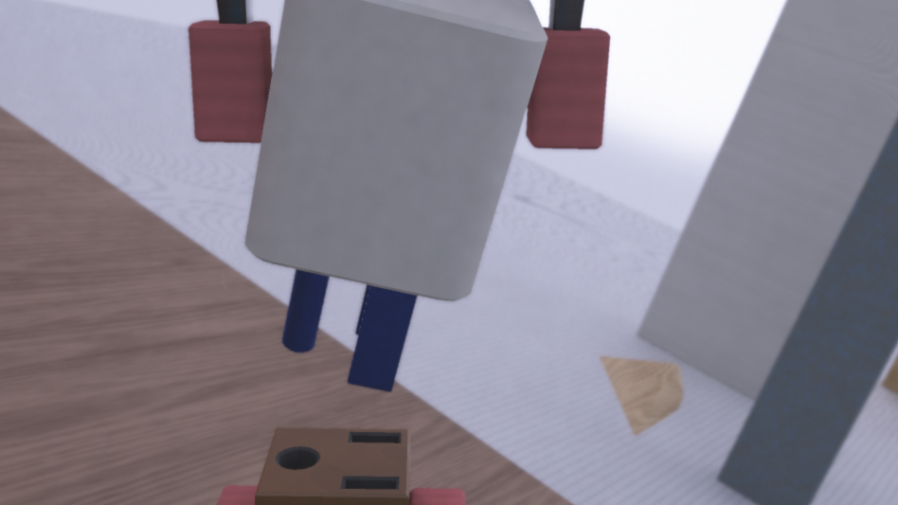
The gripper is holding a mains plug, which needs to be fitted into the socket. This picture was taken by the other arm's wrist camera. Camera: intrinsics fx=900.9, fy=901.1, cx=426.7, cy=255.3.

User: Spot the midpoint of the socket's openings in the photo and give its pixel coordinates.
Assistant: (337, 458)
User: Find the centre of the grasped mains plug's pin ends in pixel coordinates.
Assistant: (337, 353)
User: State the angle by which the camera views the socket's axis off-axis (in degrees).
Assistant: 59°
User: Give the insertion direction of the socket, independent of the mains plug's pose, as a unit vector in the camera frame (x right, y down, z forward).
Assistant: [-0.02, 0.95, 0.31]
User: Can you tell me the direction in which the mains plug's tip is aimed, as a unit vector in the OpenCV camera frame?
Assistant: [-0.23, 0.87, 0.44]
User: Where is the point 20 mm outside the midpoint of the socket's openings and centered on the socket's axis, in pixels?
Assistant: (336, 333)
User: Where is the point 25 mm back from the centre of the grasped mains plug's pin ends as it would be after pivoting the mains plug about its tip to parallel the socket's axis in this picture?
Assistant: (335, 185)
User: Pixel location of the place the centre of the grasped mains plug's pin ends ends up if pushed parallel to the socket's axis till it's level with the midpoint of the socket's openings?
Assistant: (338, 449)
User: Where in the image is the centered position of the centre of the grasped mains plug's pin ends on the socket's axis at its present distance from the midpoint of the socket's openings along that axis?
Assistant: (336, 361)
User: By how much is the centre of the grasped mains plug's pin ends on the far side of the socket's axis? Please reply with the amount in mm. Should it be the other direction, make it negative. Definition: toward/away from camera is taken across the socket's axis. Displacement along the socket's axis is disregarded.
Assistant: 2
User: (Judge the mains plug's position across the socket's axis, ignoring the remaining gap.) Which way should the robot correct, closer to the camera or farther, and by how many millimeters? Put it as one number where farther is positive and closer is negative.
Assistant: -2 mm
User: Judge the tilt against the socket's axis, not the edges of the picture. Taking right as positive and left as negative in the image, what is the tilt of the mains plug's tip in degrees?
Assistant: -11°
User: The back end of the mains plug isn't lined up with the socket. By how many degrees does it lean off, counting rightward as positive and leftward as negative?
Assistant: +11°
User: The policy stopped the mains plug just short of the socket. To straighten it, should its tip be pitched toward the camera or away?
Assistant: Its tip should be pitched toward the camera.
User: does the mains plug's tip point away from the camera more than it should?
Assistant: yes
